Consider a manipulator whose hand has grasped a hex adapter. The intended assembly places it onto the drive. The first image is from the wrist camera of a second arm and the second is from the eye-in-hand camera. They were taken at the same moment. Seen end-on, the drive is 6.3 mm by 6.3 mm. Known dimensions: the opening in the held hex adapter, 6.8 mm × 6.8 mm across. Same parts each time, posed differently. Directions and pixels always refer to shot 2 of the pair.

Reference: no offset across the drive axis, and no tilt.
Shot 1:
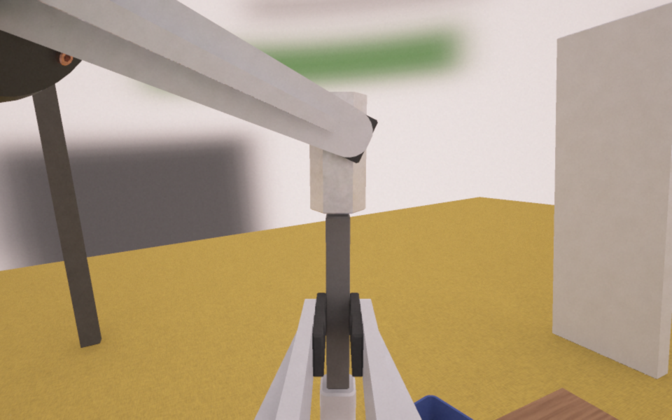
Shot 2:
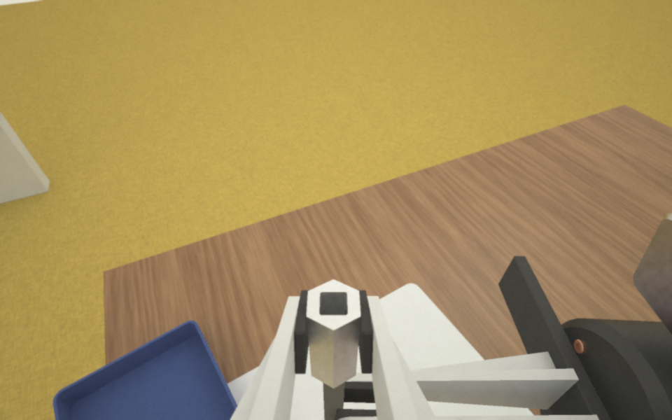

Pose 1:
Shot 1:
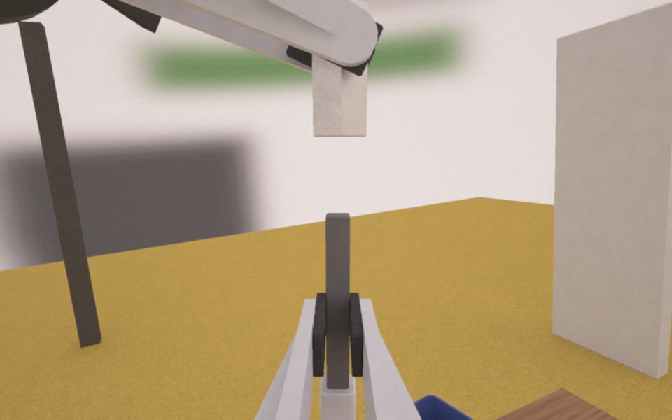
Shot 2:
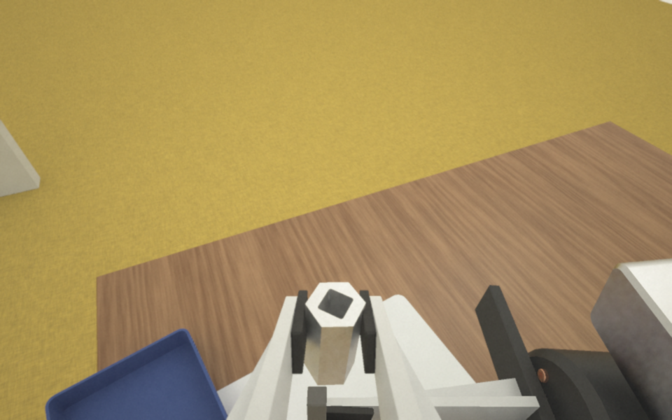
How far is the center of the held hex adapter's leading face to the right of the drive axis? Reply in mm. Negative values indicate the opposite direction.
+3.6
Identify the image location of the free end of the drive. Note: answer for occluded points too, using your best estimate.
x=317, y=395

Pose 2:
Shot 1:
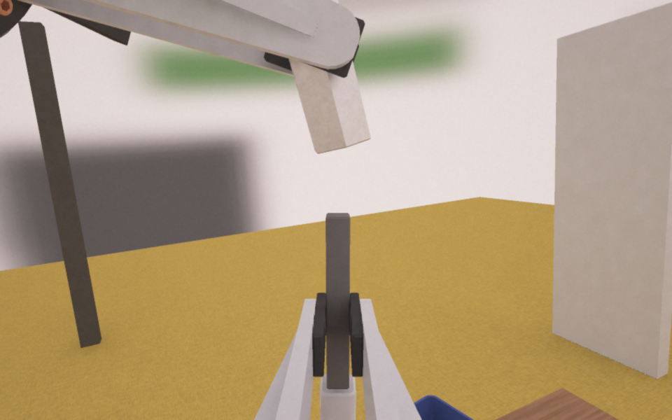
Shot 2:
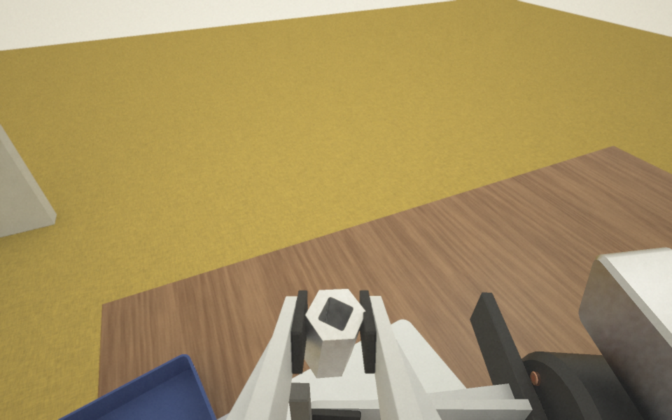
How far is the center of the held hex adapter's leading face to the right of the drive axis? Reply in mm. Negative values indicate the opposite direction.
+9.2
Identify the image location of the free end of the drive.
x=299, y=391
